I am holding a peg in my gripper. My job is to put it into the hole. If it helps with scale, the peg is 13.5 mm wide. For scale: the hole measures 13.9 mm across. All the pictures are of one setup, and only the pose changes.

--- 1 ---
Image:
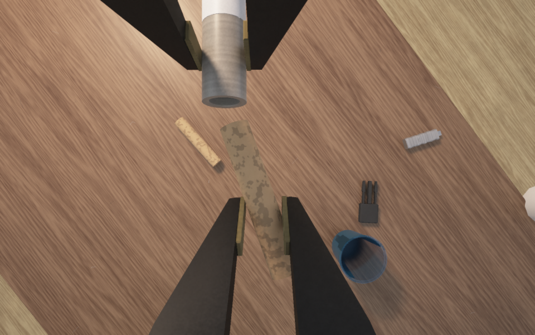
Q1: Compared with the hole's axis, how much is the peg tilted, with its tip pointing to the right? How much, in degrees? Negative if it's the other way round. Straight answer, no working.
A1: -19
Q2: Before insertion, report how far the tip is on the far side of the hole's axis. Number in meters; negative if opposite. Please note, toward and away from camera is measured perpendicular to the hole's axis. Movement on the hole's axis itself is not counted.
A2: +0.002
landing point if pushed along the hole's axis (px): (233, 103)

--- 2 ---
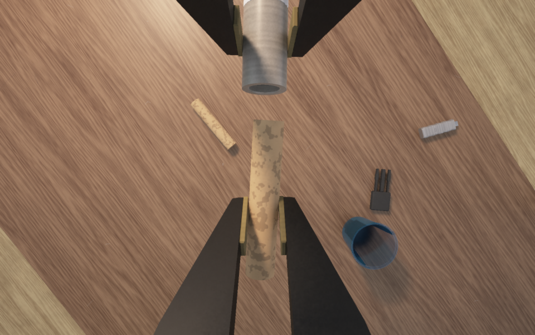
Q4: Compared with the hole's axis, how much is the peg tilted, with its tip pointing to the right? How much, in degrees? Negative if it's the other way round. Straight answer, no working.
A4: +2
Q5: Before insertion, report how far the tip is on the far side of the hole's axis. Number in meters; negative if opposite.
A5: -0.005
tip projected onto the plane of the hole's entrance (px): (269, 86)

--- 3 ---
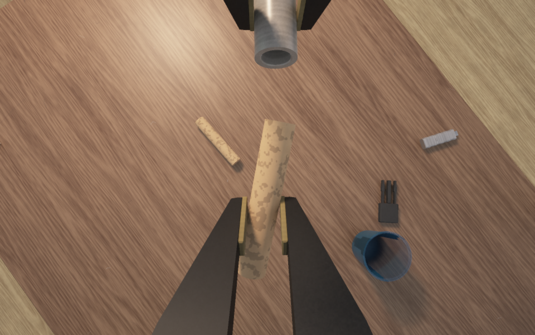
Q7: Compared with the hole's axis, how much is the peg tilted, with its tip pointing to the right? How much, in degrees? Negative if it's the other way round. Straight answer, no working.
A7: +12
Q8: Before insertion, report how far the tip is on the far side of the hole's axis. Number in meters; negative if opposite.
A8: -0.005
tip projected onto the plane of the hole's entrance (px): (278, 52)

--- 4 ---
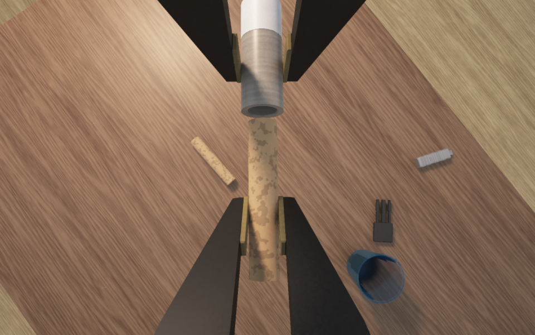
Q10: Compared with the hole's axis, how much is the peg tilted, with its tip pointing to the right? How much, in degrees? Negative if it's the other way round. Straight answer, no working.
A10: 0
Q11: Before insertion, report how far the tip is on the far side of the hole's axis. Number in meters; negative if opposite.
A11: 0.000
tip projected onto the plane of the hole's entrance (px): (262, 111)

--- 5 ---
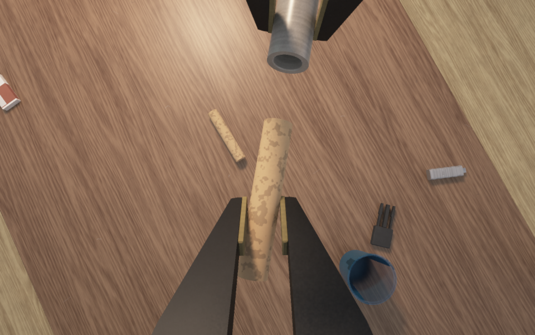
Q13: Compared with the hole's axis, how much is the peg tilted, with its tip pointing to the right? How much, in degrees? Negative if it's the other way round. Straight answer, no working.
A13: 0
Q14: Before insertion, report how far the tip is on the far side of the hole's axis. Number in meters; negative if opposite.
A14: +0.002
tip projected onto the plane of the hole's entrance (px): (288, 65)

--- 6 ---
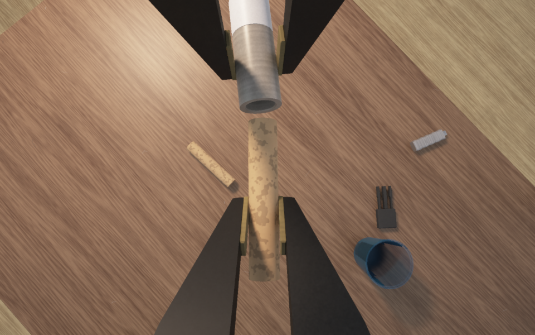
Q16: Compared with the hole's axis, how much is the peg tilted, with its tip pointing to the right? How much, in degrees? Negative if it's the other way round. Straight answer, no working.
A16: +6
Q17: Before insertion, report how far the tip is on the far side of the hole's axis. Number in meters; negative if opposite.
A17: 0.000
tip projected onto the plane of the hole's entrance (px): (260, 106)

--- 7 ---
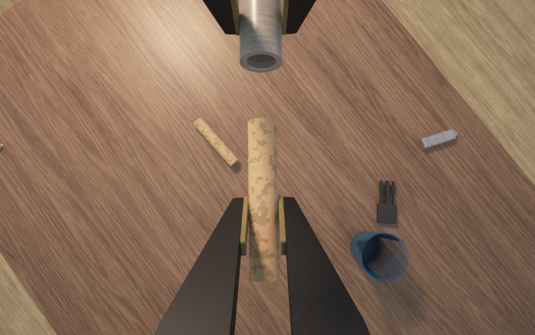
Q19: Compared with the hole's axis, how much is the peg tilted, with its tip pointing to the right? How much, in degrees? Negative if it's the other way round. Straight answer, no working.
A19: 0
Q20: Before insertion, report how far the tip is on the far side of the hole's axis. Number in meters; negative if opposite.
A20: +0.004
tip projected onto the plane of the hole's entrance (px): (261, 67)

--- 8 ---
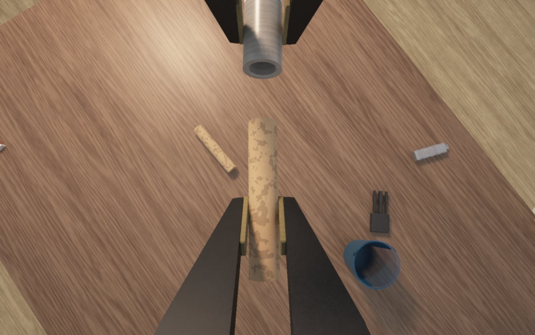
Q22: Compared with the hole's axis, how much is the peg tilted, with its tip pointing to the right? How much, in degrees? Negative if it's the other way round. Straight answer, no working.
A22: -1
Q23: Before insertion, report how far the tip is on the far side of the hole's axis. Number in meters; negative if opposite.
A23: -0.006
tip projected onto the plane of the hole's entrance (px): (263, 63)
